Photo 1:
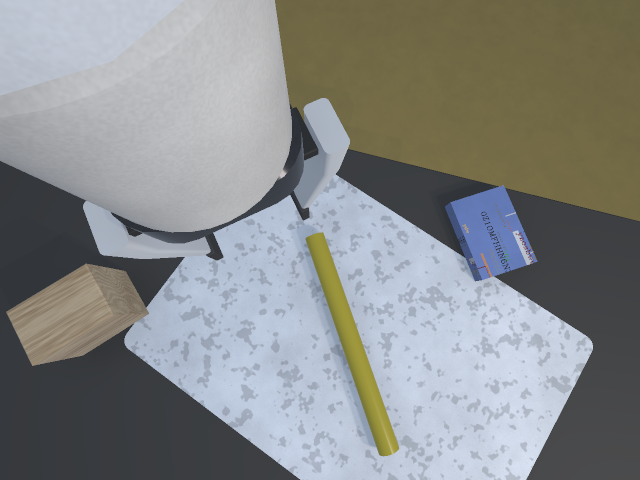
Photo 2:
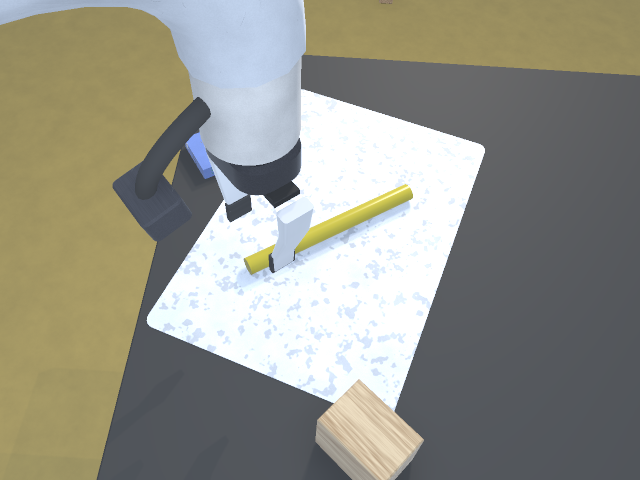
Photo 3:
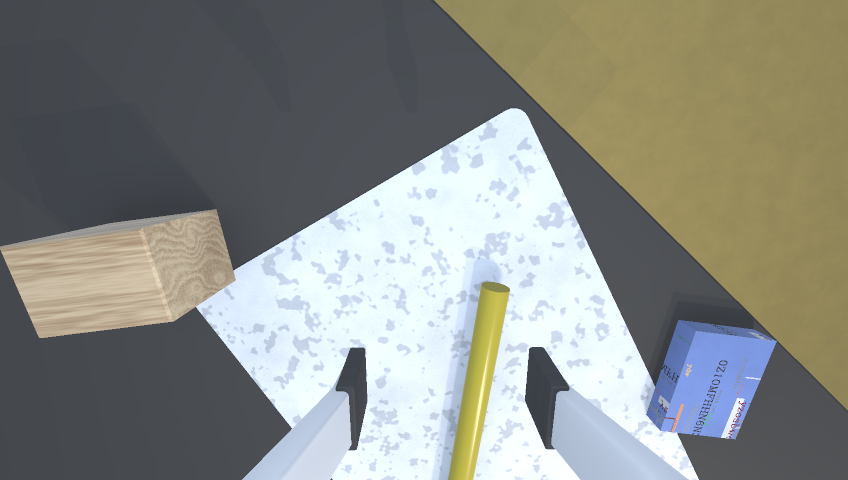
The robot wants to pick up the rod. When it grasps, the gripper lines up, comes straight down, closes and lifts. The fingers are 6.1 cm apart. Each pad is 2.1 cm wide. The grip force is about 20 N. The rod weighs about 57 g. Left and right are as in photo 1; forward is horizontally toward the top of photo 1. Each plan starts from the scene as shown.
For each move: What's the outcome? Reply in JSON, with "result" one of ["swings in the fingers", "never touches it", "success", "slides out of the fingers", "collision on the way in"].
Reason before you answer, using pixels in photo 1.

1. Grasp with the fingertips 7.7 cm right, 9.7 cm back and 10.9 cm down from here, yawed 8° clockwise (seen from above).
Open fingertips: (323, 358) and (382, 337)
Their height above the table: 0.5 cm
Way in: clear.
The fingers overlap it by 1.4 cm from their tips.
Width at the pads: 1.9 cm
Once gripped, the pads press on it head-on.
Weight: about 57 g
Center of mass: (349, 337), 1.1 cm horizontally from the middle of where it's gripped
The pads can hold that.
Answer: {"result": "success"}

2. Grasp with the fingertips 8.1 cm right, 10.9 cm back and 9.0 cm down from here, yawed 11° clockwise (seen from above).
Open fingertips: (326, 373) and (391, 355)
Their height above the table: 2.5 cm
Way in: clear.
Between the pads: nothing. They close 0.5 cm short of it.
Answer: {"result": "never touches it"}
